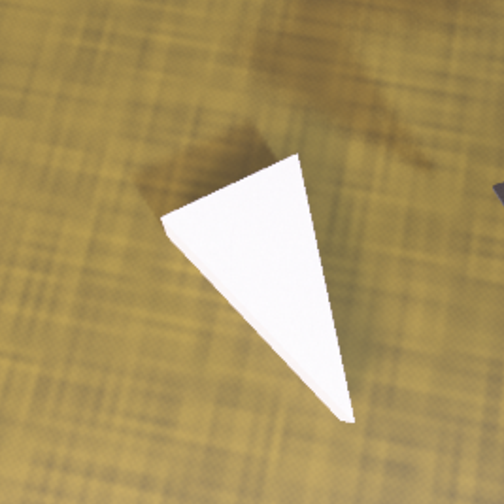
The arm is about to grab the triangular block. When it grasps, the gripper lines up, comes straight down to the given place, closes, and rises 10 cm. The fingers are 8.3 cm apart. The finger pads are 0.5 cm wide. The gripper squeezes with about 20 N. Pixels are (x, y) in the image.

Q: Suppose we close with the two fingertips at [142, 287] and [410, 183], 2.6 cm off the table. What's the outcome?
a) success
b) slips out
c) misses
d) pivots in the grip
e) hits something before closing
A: c
